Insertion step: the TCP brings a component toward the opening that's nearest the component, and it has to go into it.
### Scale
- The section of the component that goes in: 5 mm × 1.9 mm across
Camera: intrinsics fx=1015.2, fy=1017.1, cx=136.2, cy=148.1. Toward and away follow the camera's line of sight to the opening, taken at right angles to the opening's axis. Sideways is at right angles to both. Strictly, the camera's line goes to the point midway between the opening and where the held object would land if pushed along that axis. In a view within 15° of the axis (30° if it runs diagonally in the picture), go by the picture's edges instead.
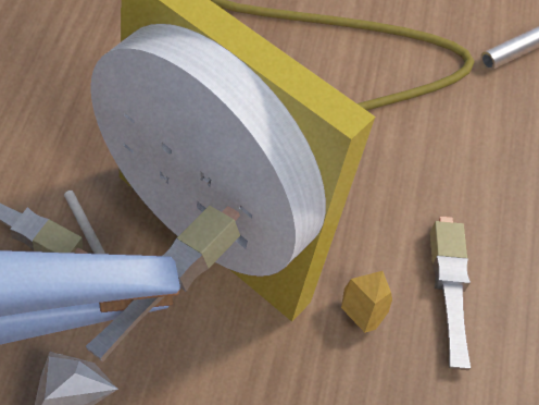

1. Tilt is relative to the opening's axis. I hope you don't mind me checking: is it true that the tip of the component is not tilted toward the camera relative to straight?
No
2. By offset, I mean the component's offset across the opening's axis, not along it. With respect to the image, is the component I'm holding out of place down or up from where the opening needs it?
up
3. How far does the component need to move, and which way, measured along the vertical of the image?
2.8 mm toward the bottom
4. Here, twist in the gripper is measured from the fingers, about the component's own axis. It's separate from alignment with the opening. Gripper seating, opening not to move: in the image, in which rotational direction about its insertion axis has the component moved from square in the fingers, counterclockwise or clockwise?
Counterclockwise
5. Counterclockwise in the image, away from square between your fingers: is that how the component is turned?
Yes
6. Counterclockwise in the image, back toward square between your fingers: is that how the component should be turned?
No
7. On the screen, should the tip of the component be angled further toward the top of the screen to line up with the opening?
No
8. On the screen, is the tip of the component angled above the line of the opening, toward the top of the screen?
Yes
